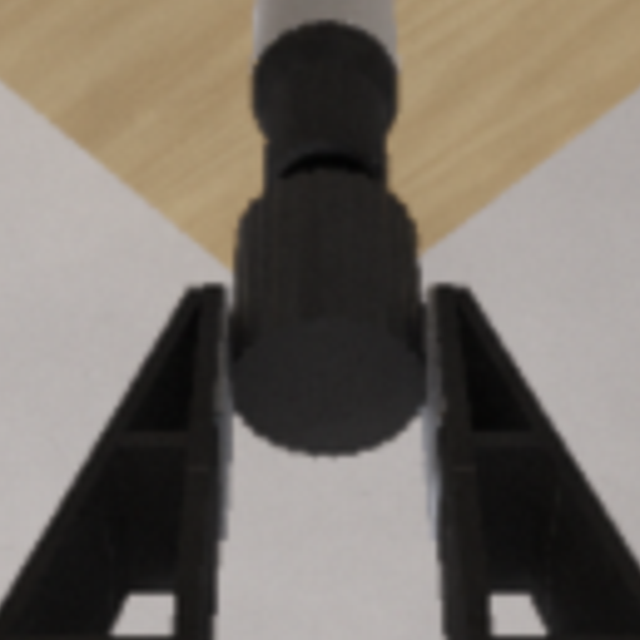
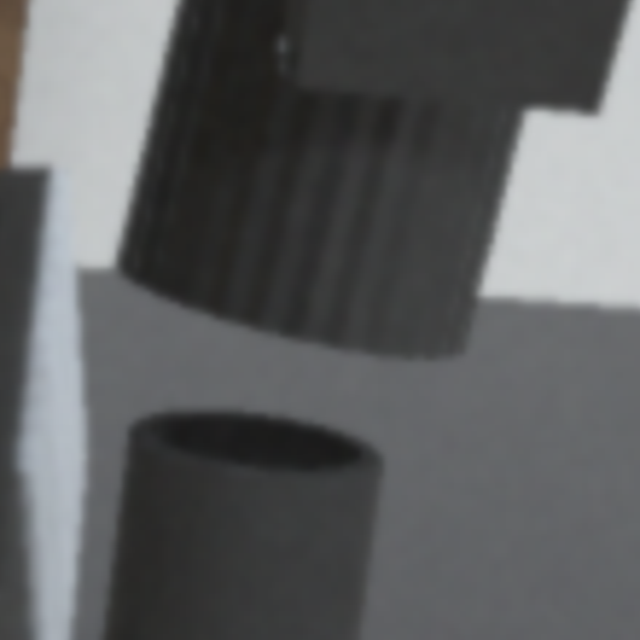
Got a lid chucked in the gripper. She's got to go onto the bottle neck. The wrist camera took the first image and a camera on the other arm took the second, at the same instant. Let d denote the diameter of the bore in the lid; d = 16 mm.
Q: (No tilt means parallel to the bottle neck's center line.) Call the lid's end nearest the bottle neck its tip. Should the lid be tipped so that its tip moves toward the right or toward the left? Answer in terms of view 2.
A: Its tip should move toward the right.
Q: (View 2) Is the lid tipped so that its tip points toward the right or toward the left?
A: Its tip points toward the left.
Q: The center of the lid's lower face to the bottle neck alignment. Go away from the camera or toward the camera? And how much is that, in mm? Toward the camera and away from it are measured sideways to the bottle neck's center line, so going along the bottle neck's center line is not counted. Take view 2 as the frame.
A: toward, 0.2 mm
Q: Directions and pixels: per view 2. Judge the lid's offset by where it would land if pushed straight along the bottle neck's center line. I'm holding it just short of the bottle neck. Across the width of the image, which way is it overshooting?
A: To the right.
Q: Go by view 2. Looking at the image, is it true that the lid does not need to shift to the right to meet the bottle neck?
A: Yes
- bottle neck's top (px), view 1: [326, 195]
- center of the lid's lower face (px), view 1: [326, 241]
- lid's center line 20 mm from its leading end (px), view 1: [328, 367]
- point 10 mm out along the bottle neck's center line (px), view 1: [326, 245]
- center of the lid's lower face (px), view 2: [290, 306]
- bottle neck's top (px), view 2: [257, 441]
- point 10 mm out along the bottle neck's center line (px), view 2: [279, 270]
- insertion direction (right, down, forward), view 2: [-0.13, 0.97, 0.21]
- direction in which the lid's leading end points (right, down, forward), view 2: [-0.24, 0.95, 0.17]
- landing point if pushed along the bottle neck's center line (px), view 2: [272, 442]
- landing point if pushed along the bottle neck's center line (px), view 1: [326, 202]
